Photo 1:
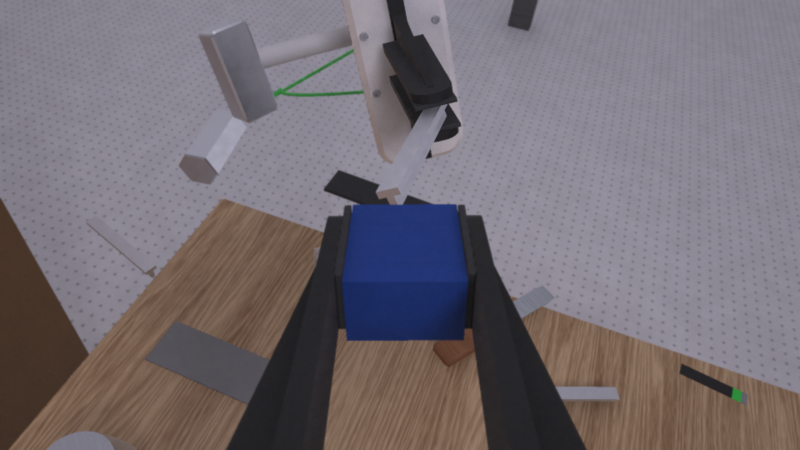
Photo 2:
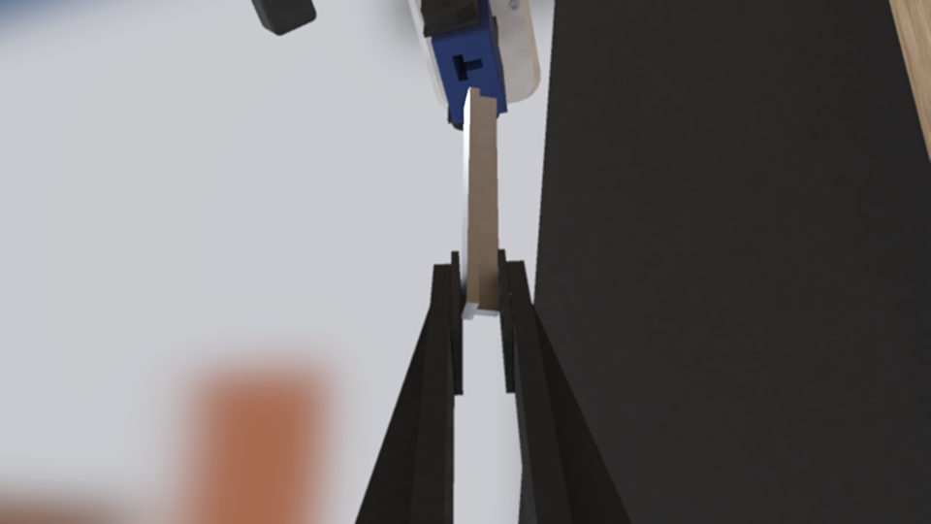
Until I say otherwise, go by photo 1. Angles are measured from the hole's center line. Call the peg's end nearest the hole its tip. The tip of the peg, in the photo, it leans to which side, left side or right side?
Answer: left
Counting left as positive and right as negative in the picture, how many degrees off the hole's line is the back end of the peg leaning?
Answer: -16°
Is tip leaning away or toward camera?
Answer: away
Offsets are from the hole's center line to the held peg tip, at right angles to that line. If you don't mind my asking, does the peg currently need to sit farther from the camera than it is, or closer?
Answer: closer
